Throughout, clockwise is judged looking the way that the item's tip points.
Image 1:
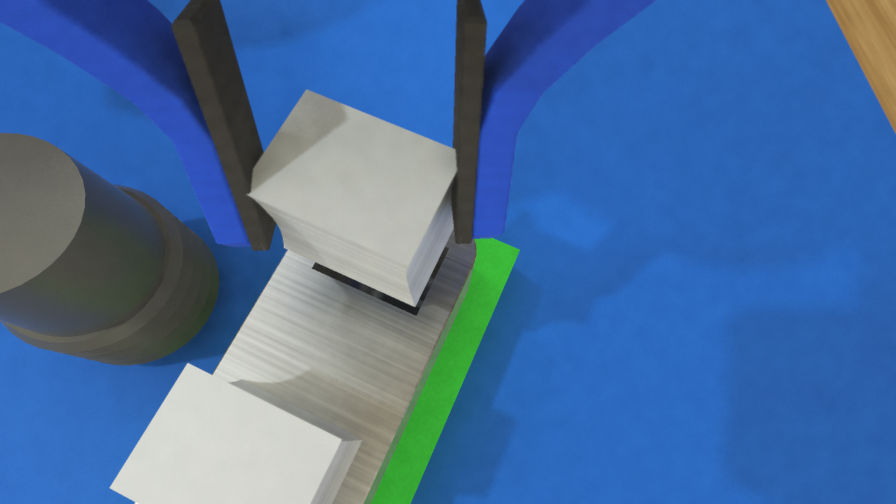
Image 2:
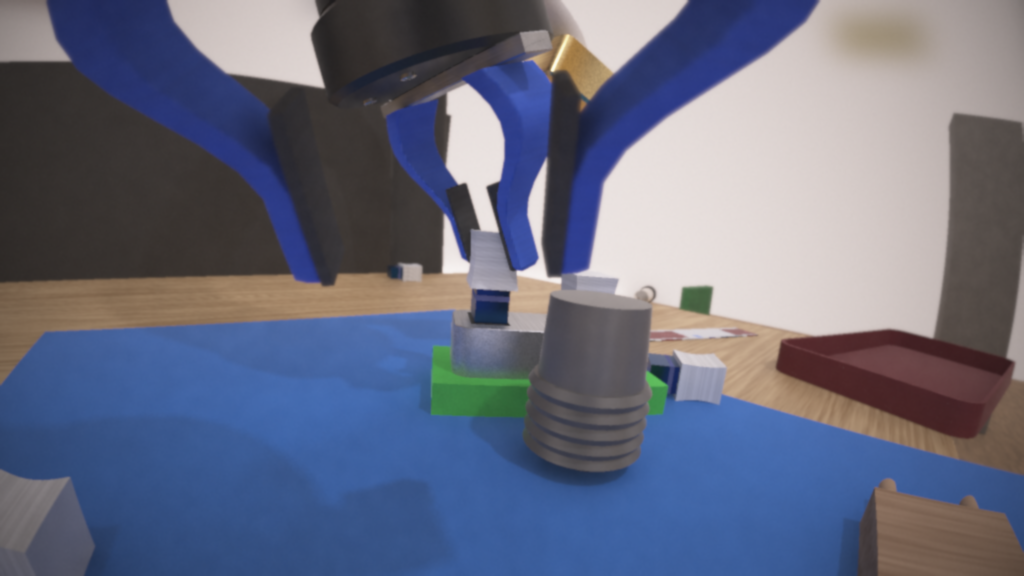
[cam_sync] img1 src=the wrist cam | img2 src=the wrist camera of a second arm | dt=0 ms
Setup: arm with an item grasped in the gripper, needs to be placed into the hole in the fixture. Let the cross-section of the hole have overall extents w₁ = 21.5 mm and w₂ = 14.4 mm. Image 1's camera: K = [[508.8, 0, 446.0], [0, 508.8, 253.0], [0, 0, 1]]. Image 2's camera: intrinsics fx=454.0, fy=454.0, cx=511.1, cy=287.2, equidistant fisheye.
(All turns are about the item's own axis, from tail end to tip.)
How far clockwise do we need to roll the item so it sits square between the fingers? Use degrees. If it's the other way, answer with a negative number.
-27
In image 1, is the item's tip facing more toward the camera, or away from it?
Away
